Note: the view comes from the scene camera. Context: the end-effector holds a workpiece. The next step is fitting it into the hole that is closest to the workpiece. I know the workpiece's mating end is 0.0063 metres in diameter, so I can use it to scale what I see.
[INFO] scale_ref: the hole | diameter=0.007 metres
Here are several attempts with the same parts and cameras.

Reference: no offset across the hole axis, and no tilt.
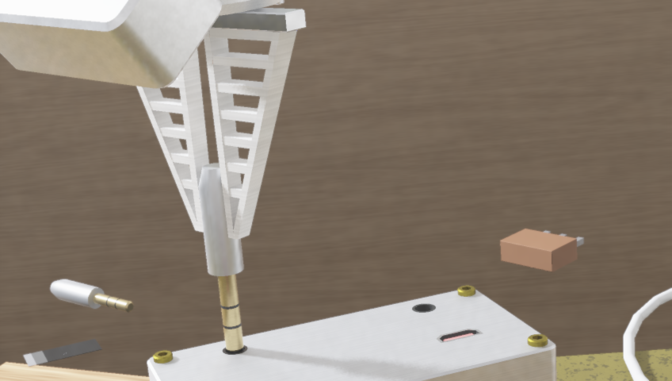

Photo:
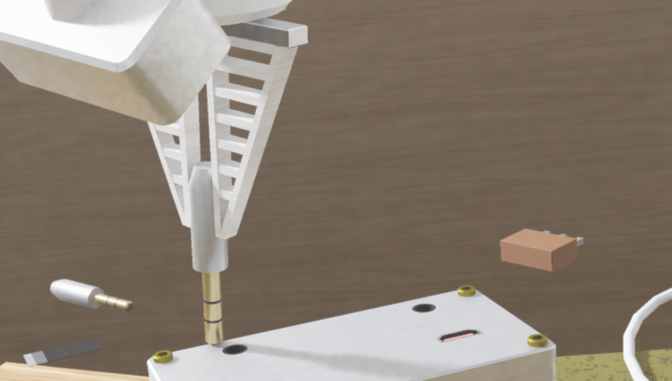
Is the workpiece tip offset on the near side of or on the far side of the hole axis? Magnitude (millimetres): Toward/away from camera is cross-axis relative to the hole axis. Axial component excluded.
8.5 mm to the far side
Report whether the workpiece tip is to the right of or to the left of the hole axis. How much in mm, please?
7.0 mm left
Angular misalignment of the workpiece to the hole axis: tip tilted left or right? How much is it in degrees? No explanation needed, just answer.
4 degrees left
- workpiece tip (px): [214, 341]
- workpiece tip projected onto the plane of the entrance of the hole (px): [214, 342]
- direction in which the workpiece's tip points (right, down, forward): [0.01, 0.94, 0.34]

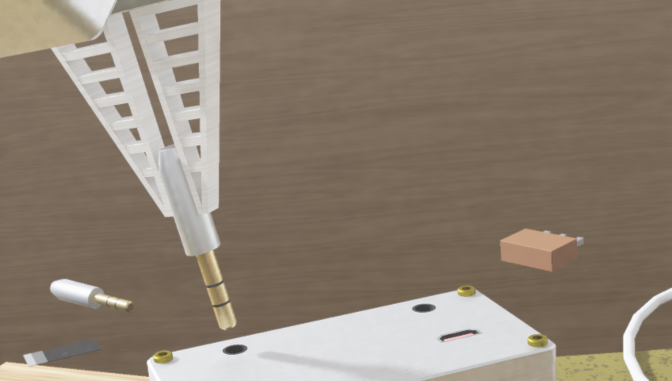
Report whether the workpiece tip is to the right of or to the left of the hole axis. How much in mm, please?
1.2 mm left
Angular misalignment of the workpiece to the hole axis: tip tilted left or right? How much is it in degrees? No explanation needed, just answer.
11 degrees right
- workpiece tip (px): [229, 326]
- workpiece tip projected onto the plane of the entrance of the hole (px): [231, 349]
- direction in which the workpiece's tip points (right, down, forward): [0.28, 0.93, 0.24]

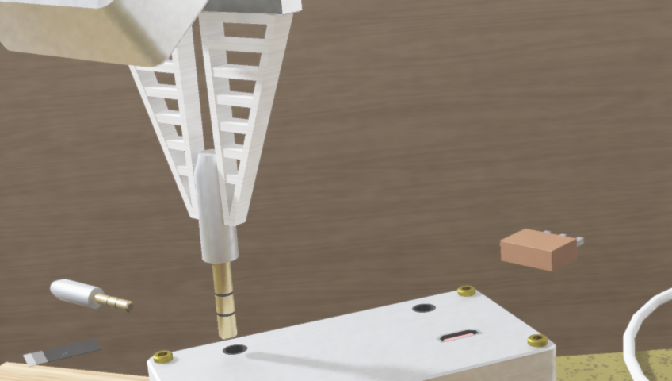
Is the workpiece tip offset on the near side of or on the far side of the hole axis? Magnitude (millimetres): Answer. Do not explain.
1.4 mm to the near side
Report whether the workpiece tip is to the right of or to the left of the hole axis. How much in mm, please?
1.9 mm left
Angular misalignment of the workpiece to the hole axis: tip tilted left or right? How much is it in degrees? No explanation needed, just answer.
1 degree left
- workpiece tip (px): [228, 336]
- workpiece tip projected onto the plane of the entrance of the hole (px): [230, 351]
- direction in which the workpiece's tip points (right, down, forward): [0.06, 0.95, 0.29]

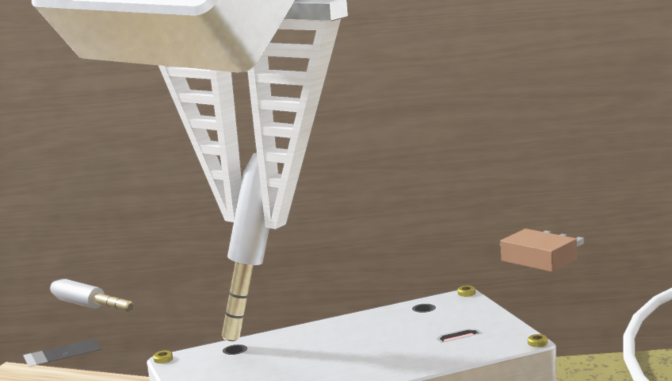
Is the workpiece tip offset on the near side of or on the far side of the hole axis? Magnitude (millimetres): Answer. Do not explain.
1.9 mm to the far side
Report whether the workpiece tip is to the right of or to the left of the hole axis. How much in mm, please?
1.4 mm left
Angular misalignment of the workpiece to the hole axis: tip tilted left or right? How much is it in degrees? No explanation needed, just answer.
16 degrees left
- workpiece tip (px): [229, 339]
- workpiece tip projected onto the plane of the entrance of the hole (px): [230, 347]
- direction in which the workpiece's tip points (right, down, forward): [-0.20, 0.96, 0.20]

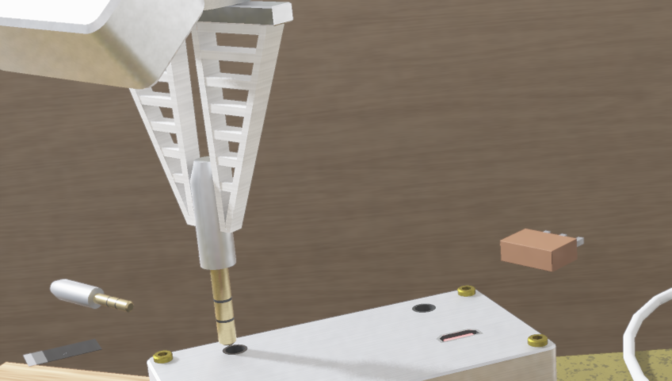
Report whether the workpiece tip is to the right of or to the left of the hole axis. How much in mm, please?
2.2 mm left
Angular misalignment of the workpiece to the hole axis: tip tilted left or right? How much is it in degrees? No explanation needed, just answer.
0 degrees
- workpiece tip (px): [228, 343]
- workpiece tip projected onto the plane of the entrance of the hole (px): [228, 350]
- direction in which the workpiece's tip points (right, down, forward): [0.09, 0.96, 0.27]

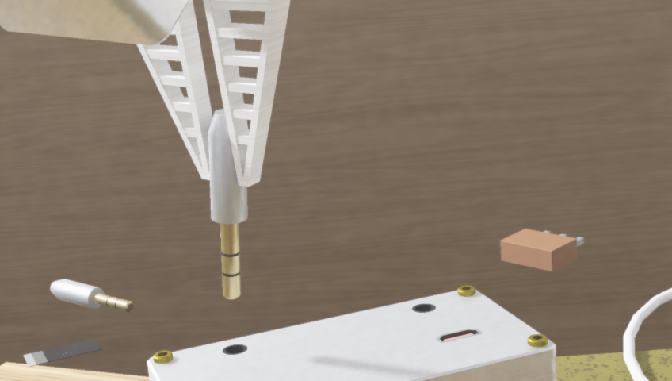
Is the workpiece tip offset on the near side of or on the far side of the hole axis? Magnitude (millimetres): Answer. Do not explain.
0.8 mm to the far side
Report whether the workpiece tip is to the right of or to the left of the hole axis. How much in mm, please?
1.0 mm right
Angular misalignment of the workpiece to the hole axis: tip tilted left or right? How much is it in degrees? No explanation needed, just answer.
4 degrees left
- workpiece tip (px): [231, 296]
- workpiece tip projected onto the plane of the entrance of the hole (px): [237, 348]
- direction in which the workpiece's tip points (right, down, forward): [0.00, 0.94, 0.35]

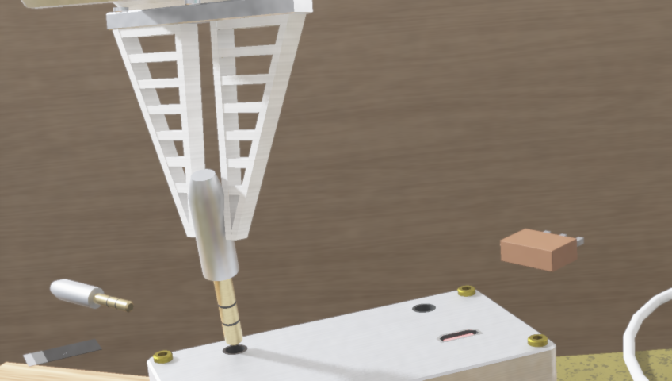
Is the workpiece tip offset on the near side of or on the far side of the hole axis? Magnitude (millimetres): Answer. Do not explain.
0.2 mm to the far side
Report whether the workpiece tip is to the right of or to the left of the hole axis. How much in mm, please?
0.2 mm right
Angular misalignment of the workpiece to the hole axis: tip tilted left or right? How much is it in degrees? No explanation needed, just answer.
4 degrees right
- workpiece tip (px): [234, 341]
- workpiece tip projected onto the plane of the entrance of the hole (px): [235, 349]
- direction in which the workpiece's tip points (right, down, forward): [0.11, 0.87, 0.48]
